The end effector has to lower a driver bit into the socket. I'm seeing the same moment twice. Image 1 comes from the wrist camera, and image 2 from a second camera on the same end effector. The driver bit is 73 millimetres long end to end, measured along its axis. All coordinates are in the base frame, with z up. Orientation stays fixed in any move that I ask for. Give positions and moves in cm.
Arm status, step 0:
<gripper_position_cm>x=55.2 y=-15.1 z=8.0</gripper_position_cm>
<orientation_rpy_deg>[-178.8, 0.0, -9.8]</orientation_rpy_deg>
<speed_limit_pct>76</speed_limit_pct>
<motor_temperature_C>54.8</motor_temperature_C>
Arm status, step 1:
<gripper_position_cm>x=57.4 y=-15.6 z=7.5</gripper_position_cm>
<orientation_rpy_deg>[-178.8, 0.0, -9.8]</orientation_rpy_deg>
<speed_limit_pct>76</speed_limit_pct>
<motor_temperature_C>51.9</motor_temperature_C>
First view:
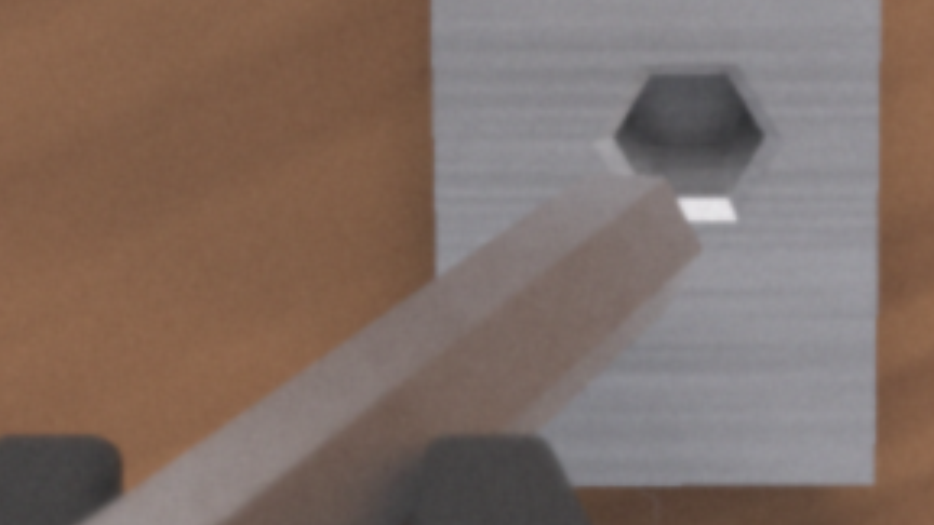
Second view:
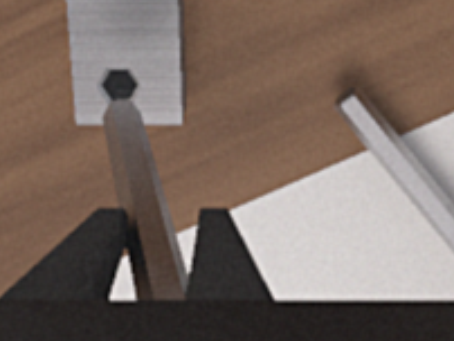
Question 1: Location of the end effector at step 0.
x=55.2 y=-15.1 z=8.0
